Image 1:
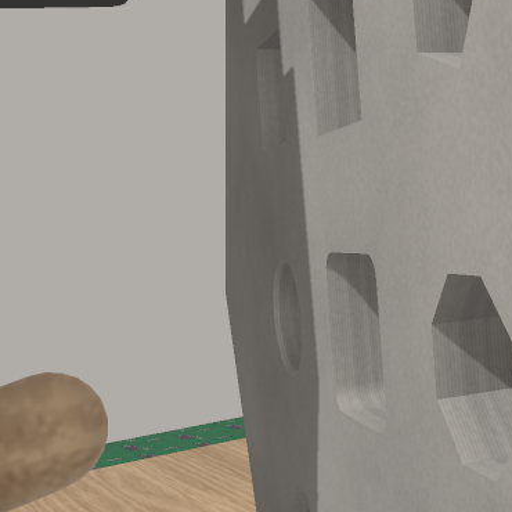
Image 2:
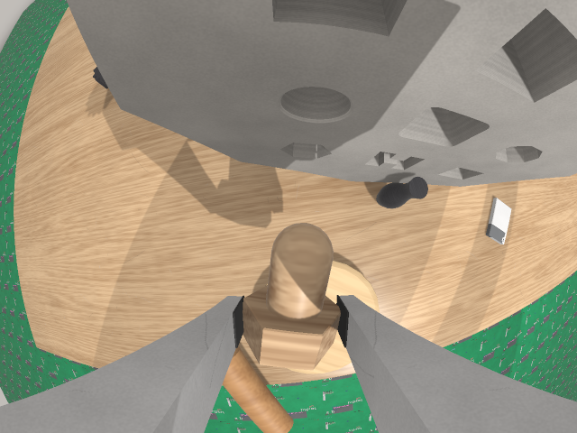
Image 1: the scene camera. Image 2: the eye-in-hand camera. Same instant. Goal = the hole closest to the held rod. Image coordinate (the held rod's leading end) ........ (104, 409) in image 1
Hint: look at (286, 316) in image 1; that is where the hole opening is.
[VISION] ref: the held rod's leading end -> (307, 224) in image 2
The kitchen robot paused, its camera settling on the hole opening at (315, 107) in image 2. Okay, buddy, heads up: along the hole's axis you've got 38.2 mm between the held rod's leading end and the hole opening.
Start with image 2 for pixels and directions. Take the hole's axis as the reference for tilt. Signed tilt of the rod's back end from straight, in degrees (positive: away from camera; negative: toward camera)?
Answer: +15°

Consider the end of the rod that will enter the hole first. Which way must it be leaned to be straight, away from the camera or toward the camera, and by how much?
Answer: Away from the camera, 15°

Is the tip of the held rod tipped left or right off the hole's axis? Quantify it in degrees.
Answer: 4° right

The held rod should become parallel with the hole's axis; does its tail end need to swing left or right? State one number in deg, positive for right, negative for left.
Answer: 4

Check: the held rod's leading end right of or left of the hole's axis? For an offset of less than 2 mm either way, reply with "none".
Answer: none

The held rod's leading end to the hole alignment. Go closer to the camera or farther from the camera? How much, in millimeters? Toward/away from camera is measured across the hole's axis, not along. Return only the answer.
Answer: 14 mm closer
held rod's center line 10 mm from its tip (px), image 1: (53, 429)
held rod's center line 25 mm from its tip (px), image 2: (297, 286)
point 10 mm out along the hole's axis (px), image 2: (314, 134)
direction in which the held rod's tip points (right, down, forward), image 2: [0.13, -0.97, -0.22]
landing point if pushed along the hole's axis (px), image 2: (313, 124)
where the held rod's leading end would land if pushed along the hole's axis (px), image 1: (292, 382)

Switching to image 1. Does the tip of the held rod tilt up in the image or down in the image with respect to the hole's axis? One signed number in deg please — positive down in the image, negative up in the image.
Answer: -14

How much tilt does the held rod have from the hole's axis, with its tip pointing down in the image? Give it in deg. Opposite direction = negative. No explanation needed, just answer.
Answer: -14
